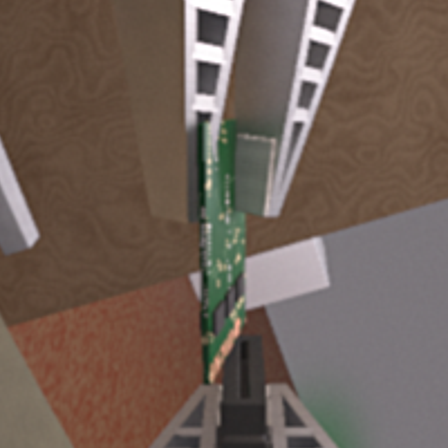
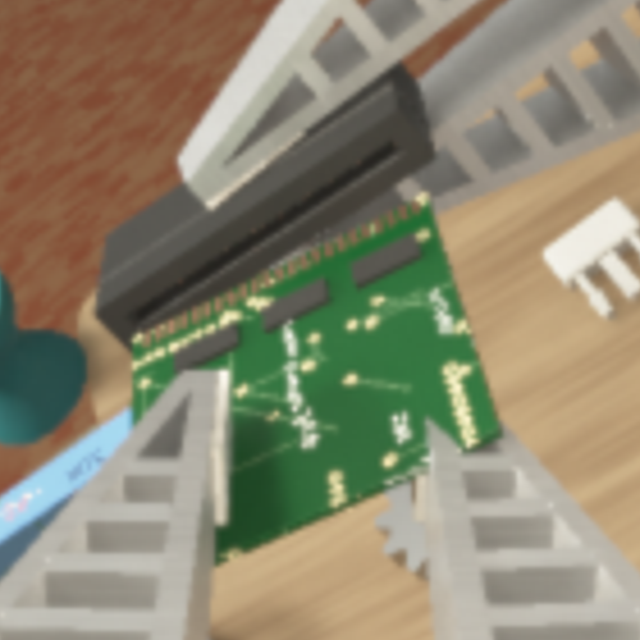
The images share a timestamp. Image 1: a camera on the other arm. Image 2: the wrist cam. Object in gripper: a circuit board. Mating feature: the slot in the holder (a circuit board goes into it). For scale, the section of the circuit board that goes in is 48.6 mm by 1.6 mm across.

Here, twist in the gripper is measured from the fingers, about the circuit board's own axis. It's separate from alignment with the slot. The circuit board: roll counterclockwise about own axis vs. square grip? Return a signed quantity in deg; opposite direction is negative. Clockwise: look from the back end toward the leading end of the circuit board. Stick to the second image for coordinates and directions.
+27
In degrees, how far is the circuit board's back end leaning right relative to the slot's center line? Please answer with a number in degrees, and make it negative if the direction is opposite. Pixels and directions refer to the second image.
+3
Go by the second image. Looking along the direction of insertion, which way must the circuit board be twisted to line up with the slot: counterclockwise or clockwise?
counterclockwise
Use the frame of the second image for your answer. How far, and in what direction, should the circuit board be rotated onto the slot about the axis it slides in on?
9 degrees counterclockwise
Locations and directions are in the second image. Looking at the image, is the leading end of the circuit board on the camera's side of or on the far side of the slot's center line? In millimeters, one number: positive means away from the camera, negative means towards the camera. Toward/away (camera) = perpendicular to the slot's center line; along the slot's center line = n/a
+3.1
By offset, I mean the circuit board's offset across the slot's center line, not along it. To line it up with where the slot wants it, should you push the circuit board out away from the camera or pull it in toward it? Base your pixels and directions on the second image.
Pull in
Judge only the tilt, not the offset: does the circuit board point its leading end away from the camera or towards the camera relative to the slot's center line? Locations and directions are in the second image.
away
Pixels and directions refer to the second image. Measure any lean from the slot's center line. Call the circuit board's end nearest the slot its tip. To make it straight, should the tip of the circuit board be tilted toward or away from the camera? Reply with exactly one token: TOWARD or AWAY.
TOWARD
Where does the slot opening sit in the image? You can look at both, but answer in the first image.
[243, 364]
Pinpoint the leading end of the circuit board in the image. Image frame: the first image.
[227, 349]
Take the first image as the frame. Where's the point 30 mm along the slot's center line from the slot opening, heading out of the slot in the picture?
[244, 243]
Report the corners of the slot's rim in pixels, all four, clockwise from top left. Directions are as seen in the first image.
[240, 338], [247, 338], [248, 398], [238, 398]
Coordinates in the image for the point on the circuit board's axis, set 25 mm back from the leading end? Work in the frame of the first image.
[225, 248]
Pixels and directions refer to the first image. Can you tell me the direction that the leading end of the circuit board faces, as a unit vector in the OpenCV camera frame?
[0.02, 0.98, 0.20]
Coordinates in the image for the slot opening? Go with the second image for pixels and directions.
[259, 238]
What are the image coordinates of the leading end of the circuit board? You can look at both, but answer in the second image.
[279, 271]
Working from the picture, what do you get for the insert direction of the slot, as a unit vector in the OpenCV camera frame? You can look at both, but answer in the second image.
[-0.01, -0.48, 0.88]
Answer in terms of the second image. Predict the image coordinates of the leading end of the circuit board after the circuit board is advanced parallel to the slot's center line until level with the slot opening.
[278, 256]
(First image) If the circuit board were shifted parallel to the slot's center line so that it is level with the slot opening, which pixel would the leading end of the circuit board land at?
[227, 364]
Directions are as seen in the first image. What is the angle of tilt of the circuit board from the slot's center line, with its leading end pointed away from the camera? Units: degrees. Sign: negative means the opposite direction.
+3
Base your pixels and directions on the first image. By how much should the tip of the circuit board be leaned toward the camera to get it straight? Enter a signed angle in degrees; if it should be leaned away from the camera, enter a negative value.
3°
